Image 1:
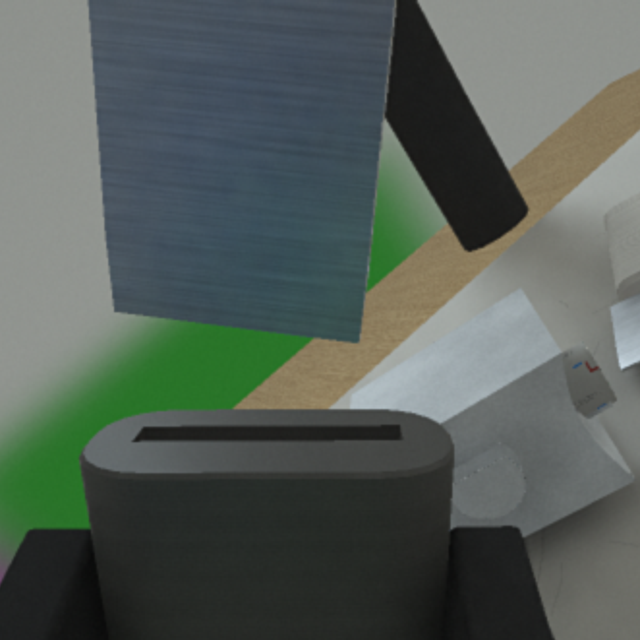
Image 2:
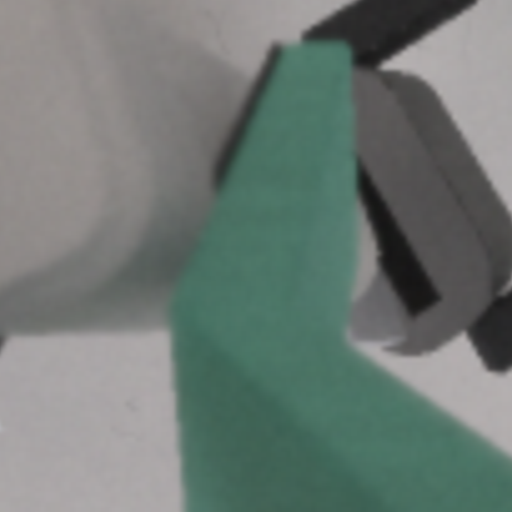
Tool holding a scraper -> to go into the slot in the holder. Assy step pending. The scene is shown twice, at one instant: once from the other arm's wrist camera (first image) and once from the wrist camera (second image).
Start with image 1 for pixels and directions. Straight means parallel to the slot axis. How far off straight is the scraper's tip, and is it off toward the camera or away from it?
6°, away from the camera
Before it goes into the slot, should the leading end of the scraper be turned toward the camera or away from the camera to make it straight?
toward
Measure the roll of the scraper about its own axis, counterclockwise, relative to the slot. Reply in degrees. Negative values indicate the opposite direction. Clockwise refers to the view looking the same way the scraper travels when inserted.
-8
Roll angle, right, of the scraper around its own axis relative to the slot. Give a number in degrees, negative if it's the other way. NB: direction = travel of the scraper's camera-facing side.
-8
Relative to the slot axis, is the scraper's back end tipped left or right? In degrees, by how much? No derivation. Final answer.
Right, 4 degrees
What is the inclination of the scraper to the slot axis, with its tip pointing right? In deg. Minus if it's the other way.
-4
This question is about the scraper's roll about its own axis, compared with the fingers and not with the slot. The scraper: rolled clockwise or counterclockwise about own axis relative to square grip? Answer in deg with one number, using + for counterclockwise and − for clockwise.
26
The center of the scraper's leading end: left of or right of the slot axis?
Left
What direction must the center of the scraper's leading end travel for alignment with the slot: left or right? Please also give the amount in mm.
Right, 3 mm
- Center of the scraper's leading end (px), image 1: (236, 326)
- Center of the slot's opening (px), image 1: (269, 433)
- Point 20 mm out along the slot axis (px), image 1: (261, 254)
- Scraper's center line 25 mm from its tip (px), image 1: (239, 63)
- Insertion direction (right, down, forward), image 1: [0.00, 0.92, 0.39]
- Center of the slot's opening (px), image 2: (371, 214)
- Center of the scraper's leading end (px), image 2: (365, 241)
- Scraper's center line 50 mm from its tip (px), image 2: (289, 218)
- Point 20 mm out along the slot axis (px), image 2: (342, 225)
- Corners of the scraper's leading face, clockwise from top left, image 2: (325, 148), (332, 145), (407, 338), (400, 342)
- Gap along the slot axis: 12 mm
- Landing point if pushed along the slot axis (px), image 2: (382, 233)
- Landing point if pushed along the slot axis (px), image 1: (243, 433)
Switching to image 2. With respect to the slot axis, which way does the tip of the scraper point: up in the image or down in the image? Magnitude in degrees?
Down, 7 degrees
